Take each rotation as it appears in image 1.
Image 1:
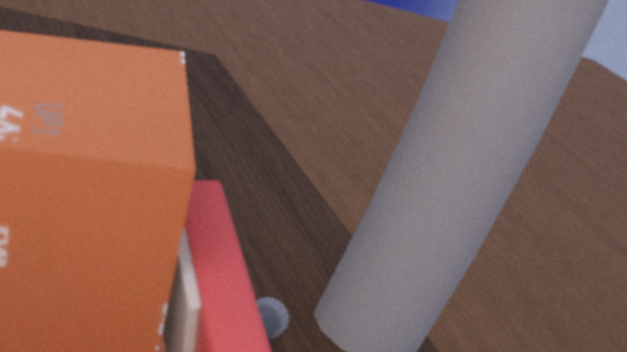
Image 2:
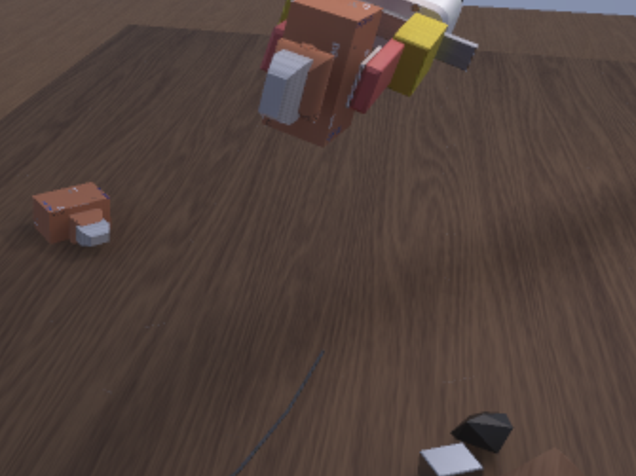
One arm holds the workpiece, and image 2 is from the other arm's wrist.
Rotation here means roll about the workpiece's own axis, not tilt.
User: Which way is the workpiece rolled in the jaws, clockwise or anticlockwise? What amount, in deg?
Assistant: clockwise, 5 deg
